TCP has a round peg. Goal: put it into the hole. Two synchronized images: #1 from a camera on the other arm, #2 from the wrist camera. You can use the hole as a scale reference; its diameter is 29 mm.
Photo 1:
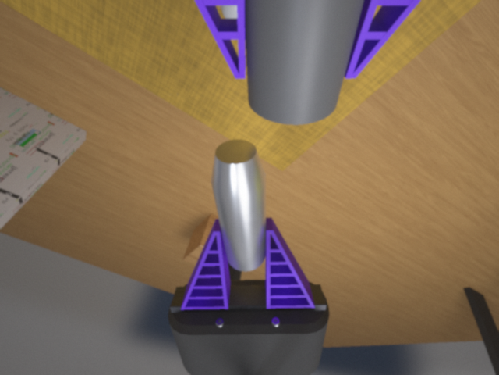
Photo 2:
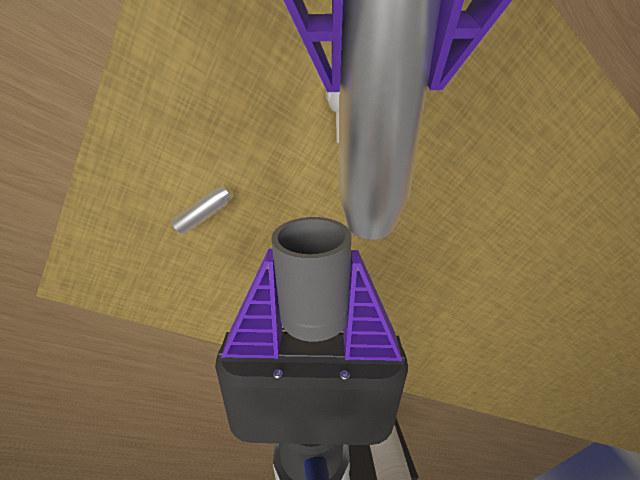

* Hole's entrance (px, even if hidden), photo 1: [291, 98]
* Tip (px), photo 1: [235, 151]
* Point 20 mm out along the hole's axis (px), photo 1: [287, 139]
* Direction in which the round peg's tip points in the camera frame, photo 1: [-0.04, -0.71, -0.70]
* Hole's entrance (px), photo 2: [311, 235]
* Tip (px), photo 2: [370, 226]
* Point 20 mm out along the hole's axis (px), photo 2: [309, 191]
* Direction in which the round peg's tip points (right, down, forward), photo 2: [0.03, 0.80, 0.60]
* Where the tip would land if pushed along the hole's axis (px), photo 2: [368, 254]
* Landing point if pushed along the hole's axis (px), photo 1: [232, 123]

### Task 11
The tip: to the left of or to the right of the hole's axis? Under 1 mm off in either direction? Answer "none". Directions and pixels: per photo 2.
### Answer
Right

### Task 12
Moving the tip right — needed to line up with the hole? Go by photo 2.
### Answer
No

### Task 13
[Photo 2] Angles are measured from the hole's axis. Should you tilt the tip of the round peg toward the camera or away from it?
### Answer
toward

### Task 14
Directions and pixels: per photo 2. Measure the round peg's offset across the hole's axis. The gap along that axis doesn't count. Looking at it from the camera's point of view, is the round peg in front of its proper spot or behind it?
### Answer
front

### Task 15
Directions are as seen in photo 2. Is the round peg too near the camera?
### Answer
Yes

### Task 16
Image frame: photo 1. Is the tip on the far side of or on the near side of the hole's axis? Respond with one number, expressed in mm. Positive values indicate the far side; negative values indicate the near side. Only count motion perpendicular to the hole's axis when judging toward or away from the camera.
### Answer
-16

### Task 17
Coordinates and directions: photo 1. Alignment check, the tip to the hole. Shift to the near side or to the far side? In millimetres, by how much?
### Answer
16 mm to the far side
